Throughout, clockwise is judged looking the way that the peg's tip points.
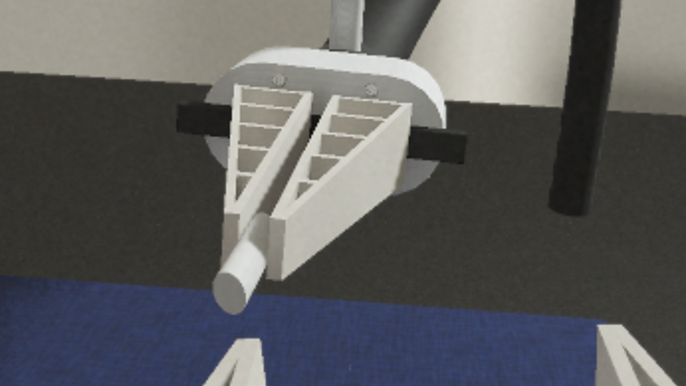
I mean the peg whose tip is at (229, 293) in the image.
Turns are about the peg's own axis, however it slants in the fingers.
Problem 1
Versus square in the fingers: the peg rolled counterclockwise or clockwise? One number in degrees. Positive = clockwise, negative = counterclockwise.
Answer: 23
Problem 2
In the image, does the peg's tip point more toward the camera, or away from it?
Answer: Toward
